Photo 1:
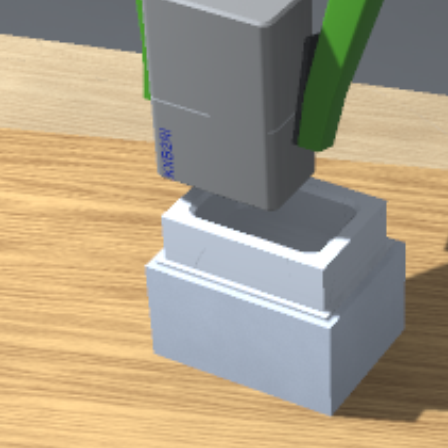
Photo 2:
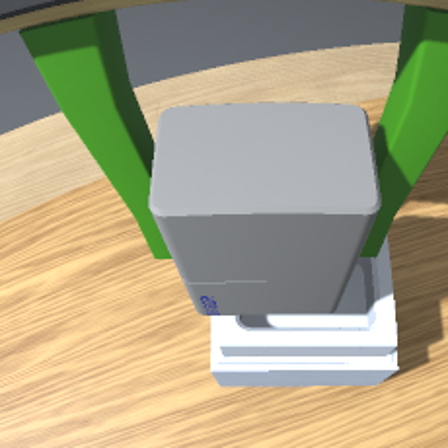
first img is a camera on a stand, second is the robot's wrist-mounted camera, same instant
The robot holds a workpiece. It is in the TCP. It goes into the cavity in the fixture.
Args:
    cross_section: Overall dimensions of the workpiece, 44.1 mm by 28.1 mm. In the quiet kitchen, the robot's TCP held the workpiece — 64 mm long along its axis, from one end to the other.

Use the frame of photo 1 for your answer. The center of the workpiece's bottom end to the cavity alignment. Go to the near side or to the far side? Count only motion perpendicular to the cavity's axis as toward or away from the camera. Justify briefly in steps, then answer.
Photo 1: lower end at [236, 173], cavity at [274, 208]
Photo 2: lower end at [266, 273], cavity at [307, 283]
Let g be the gap along the axis, d the offset away from photo 1's camera, and s the offset to the right in photo 1
s ≈ -11.5 mm
In photo 1 it looks 11.0 mm out along the axis: 0.83 g + 0.56 d + 0.01 s = 11.0
In photo 2 it looks -13.5 mm across the axis (right is positive): -0.71 d + 0.7 s = -13.5
Solving: g = 8.2 mm, d = 7.7 mm
Final answer: Near side

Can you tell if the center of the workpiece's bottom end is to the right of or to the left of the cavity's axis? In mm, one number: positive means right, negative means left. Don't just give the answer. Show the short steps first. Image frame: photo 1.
Lower end at [236, 173], cavity at [274, 208]
Gap along the axis ≈ 8.3 mm
Pushed straight in, it lands at [237, 195]
Its miss has a component of 36.3 px left
Scale that way ≈ 3.15 px/mm
Offset = 36.3 / 3.15 = 11.5 mm
Final answer: -11.5

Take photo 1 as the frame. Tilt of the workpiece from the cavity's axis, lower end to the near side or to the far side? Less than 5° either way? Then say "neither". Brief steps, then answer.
Lower end at [236, 173]
50 mm back along its center line: [228, 28]
If it were straight, that would be at [228, 28]
The difference has a component of 0.0 px to the near side
At about 1.72 px/mm, that's 0.0 / 1.72 = 0.0 mm
Its top leans asin(0.0 / 50) = 0° that way
Final answer: neither

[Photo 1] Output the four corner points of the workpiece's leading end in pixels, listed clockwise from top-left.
[157, 175], [201, 135], [315, 171], [273, 213]

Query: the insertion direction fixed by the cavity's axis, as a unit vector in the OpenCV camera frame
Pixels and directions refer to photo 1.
[-0.02, 0.69, 0.72]

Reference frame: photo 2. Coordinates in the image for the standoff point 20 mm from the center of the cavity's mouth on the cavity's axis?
[313, 259]

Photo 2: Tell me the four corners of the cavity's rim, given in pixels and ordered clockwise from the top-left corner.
[239, 244], [370, 245], [377, 326], [239, 326]

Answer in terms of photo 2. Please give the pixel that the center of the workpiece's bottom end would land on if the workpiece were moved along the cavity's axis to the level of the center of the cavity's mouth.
[266, 283]
